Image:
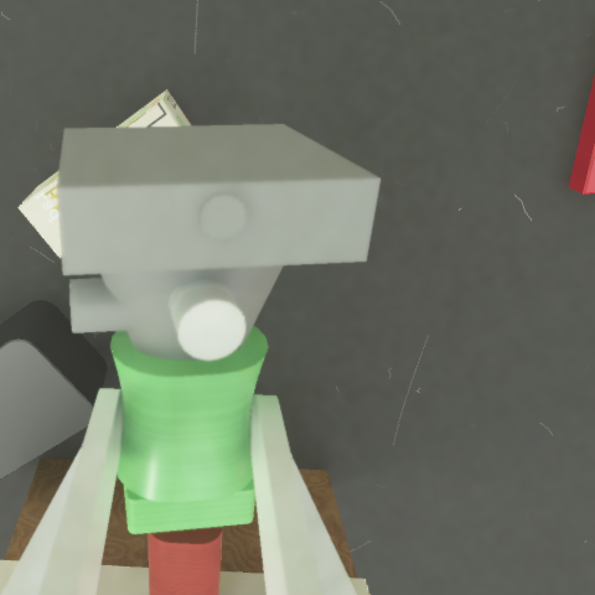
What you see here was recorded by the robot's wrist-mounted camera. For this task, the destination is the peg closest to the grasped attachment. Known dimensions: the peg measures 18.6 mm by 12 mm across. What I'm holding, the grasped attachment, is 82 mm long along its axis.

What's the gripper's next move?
Turn the grasped attachment 10.6° clockwise, as seen from its tail end. Then push it straight on.
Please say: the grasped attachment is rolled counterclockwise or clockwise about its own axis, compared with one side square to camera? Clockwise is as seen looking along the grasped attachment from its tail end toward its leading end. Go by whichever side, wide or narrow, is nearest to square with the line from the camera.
counterclockwise
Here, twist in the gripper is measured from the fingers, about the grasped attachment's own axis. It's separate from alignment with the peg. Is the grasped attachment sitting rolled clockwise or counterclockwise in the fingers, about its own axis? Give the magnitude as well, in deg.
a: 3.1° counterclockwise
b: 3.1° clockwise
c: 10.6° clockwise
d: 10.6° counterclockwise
d
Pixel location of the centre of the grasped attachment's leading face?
x=184, y=493
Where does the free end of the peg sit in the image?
x=185, y=523
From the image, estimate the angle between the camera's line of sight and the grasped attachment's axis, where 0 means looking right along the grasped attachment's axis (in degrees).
45.2
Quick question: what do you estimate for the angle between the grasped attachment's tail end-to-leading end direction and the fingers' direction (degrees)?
90.0
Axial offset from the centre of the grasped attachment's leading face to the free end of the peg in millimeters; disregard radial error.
10.1 mm
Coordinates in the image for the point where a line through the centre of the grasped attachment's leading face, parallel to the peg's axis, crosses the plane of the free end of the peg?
x=183, y=524
